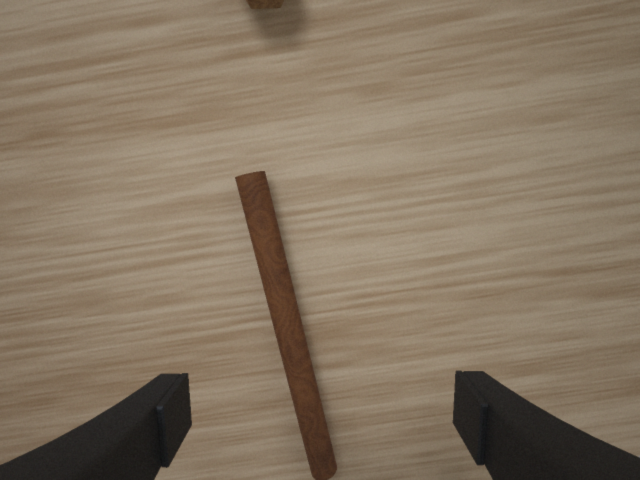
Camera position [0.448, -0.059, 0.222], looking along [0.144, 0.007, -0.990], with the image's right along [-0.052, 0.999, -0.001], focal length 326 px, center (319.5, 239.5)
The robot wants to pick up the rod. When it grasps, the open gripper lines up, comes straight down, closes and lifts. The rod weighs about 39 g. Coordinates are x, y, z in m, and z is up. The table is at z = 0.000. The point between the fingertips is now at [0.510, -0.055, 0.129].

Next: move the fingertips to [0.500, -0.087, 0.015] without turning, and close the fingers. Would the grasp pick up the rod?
No.
